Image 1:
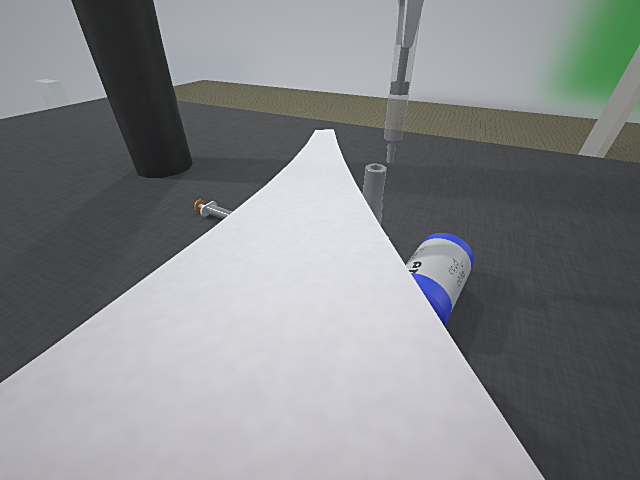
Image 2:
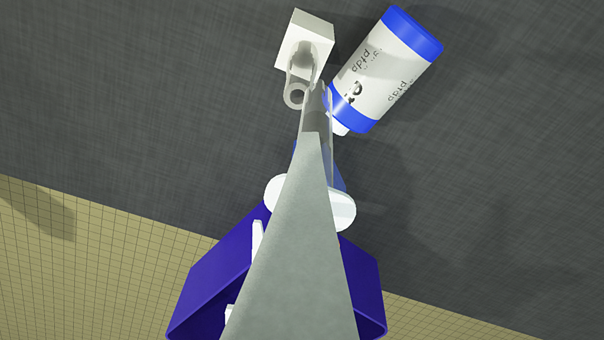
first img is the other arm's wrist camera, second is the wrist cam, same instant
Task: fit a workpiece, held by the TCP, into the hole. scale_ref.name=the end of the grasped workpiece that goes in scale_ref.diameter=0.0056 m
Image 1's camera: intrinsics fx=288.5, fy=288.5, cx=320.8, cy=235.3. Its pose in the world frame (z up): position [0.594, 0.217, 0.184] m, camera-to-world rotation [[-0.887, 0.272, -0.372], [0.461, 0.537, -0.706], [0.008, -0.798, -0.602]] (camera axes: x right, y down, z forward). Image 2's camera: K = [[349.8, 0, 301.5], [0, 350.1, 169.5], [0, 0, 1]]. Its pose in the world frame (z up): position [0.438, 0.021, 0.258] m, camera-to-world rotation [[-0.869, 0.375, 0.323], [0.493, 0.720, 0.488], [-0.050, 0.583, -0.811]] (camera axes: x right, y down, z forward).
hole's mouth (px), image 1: (376, 167)
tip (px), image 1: (389, 161)
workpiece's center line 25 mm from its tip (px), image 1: (395, 122)
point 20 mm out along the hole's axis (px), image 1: (380, 137)
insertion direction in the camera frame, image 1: [-0.01, 0.80, 0.60]
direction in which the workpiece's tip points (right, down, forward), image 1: [0.01, 0.82, 0.57]
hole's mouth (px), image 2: (297, 96)
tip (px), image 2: (319, 83)
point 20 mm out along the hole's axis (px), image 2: (294, 116)
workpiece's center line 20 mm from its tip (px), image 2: (317, 100)
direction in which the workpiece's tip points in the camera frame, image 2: [0.07, -0.55, 0.83]
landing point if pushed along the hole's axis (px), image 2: (319, 82)
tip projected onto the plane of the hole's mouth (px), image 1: (389, 163)

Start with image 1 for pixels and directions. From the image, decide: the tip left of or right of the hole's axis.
right

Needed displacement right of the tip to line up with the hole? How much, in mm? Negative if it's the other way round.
-8.3

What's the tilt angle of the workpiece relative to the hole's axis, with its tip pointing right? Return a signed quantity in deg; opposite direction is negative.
1.4

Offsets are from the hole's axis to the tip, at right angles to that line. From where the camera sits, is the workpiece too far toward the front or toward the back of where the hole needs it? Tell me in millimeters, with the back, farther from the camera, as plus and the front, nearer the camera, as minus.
+9.0 mm

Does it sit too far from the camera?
Yes.

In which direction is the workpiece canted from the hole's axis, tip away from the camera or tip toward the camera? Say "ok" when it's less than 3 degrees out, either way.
ok
